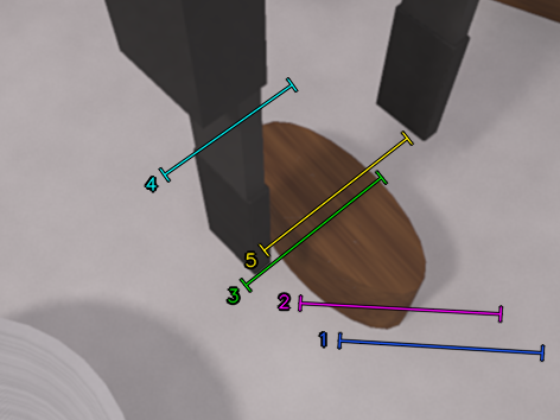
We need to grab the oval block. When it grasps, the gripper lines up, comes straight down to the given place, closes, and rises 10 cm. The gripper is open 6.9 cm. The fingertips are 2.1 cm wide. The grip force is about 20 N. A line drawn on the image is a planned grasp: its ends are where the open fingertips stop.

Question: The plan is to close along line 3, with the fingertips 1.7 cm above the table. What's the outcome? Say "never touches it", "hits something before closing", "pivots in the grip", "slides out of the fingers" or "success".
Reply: success
